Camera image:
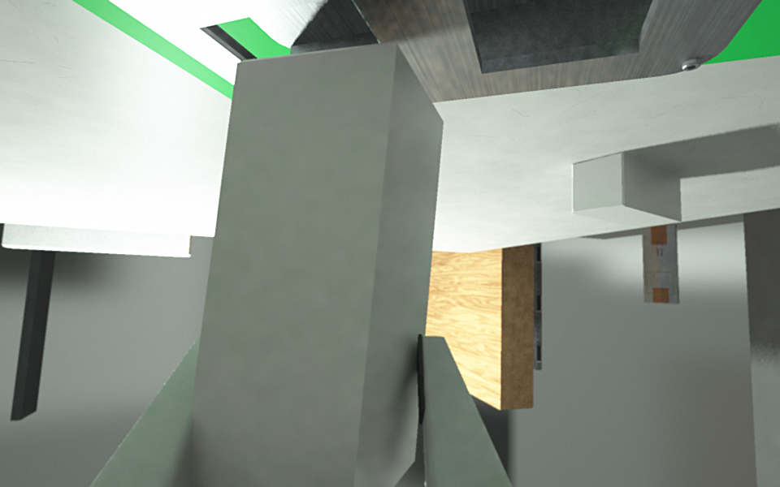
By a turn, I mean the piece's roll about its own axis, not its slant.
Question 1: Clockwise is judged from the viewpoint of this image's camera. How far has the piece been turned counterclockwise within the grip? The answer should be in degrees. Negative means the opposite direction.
20
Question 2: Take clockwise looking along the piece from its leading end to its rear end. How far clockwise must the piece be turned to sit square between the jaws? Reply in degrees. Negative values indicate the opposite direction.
-20
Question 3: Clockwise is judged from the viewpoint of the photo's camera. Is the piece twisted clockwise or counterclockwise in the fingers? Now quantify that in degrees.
counterclockwise, 20°
